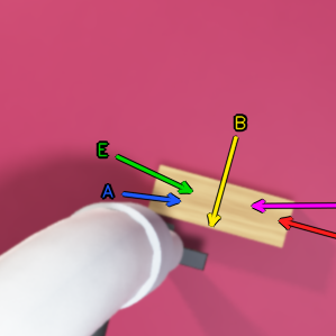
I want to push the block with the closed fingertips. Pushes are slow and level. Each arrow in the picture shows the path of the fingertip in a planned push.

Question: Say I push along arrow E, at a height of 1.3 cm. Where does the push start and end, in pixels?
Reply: From [117, 156] to [190, 191]

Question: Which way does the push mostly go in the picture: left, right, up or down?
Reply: right

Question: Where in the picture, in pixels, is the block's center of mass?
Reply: [222, 206]

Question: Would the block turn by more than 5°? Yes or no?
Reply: No
